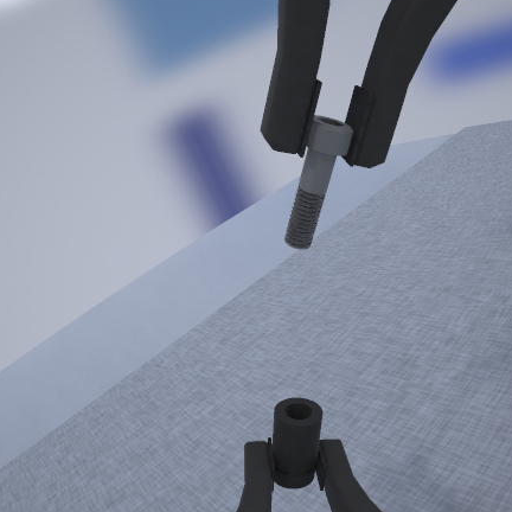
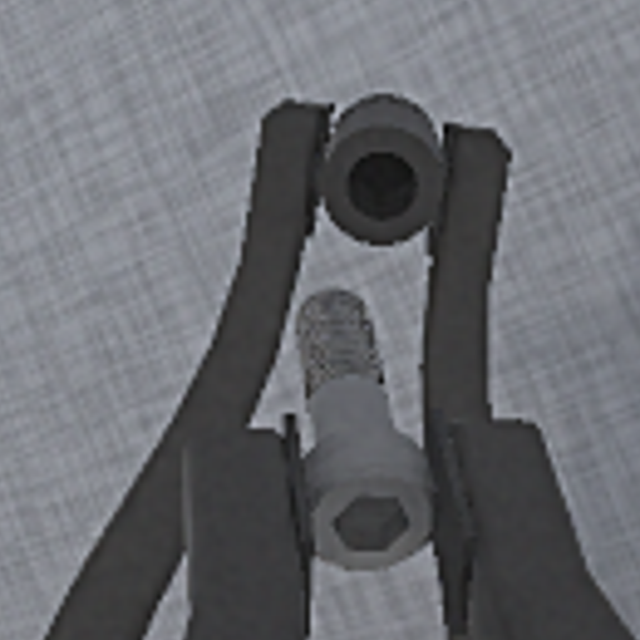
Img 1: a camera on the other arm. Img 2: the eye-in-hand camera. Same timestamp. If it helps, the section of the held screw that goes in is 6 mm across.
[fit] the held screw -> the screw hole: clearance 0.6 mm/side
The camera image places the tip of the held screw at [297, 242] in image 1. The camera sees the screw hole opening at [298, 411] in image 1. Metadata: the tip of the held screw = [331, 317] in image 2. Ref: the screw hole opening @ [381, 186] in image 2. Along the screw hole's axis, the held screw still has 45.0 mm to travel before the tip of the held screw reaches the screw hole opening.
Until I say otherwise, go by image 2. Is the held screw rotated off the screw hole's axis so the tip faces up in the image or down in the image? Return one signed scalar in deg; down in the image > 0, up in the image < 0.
-16
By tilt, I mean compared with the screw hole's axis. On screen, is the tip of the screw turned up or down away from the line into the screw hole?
up
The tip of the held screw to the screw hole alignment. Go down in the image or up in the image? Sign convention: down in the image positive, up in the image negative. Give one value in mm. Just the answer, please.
-2
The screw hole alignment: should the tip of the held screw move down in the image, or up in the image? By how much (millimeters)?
2 mm up
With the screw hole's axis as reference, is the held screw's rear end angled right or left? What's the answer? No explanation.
right
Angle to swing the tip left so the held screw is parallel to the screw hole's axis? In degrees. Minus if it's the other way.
-8
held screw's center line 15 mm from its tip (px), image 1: [315, 178]
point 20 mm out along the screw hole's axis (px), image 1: [303, 342]
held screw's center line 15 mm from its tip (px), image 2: [352, 424]
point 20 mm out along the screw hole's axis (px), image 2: [379, 227]
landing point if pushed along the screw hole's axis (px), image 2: [348, 203]
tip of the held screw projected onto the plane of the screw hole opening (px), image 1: [287, 416]
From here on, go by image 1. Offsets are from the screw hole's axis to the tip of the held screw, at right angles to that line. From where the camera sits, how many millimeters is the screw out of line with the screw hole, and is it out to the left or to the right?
3 mm, to the left
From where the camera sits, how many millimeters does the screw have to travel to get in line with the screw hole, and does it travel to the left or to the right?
3 mm, to the right
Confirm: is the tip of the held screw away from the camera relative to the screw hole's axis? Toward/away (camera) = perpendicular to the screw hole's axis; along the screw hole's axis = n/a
no
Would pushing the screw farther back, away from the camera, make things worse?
No
